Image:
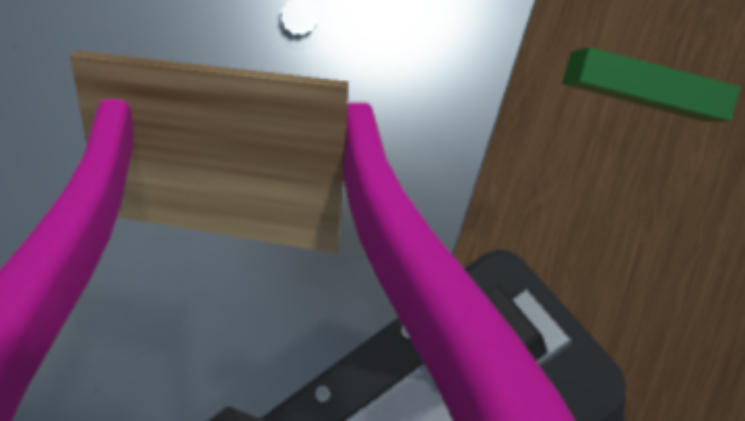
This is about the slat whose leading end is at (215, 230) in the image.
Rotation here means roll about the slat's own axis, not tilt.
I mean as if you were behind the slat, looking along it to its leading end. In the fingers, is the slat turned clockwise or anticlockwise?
clockwise
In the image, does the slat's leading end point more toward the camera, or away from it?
away
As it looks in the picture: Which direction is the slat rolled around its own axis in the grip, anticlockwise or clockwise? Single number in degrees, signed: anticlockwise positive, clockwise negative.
-16
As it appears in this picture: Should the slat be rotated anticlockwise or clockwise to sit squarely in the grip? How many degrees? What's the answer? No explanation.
anticlockwise, 16 degrees
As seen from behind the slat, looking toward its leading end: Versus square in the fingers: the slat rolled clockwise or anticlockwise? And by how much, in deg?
clockwise, 16 degrees
